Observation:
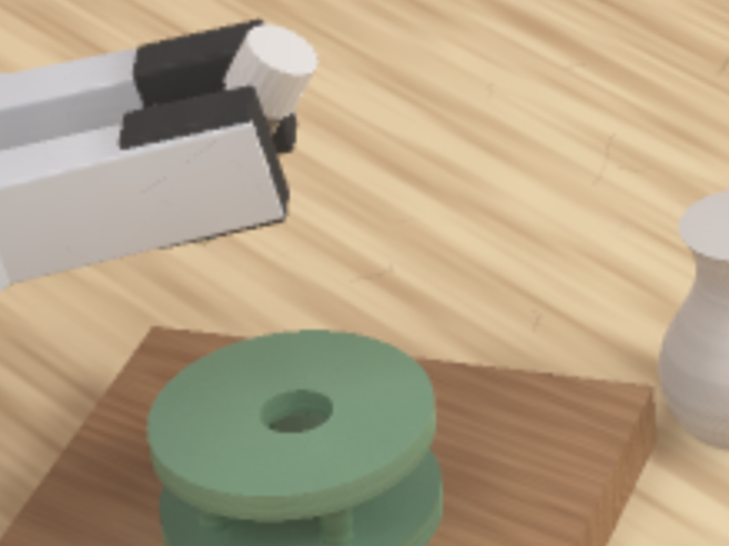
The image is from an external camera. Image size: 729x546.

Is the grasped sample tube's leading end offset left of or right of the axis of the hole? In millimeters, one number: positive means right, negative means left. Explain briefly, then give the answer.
Lower end at x=190, y=226, hole at x=296, y=411
Gap along the axis ≈ 35.3 mm
Pushed straight in, it lands at x=214, y=416
Its miss has a component of 81.3 px left
Scale that way ≈ 6.48 px/mm
Offset = 81.3 / 6.48 = 12.5 mm
Final answer: -12.5
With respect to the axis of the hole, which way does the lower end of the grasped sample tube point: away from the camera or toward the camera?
Away
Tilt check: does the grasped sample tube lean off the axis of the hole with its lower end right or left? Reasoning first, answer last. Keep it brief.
Lower end at x=190, y=226
30 mm back along its center line: x=267, y=78
If it were straight, that would be at x=167, y=55
The difference has a component of 96.2 px right
At about 6.85 px/mm, that's 96.2 / 6.85 = 14.0 mm
Its upper end leans asin(14.0 / 30) = 28° that way, so its lower end points left
Final answer: Left
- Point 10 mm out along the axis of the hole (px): x=290, y=358
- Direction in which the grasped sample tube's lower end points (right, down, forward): [-0.47, 0.76, 0.45]
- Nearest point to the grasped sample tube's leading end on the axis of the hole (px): x=273, y=221
